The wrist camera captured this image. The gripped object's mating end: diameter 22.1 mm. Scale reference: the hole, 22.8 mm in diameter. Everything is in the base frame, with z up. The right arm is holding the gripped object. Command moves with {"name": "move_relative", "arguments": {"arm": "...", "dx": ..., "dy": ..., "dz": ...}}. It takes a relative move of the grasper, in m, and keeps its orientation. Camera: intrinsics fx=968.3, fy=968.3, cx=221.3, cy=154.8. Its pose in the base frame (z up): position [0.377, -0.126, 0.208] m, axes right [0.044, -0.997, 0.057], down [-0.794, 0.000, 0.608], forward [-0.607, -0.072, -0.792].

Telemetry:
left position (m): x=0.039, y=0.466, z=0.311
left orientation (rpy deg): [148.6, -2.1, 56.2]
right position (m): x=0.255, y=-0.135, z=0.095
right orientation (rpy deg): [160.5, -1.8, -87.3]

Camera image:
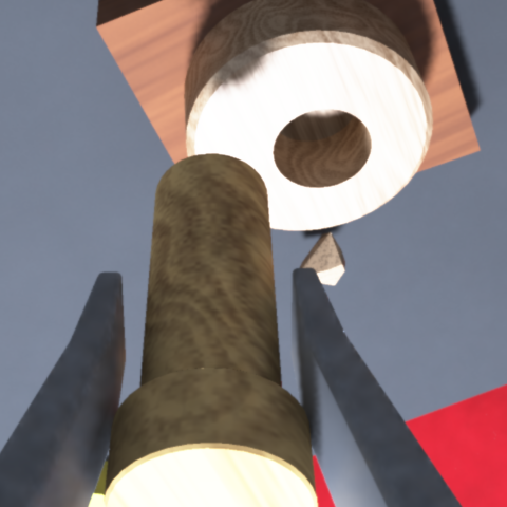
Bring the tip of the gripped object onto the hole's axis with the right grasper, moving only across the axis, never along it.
{"name": "move_relative", "arguments": {"arm": "right", "dx": -0.010, "dy": -0.027, "dz": 0.000}}
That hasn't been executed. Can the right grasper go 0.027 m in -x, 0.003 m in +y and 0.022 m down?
{"name": "move_relative", "arguments": {"arm": "right", "dx": -0.027, "dy": 0.003, "dz": -0.022}}
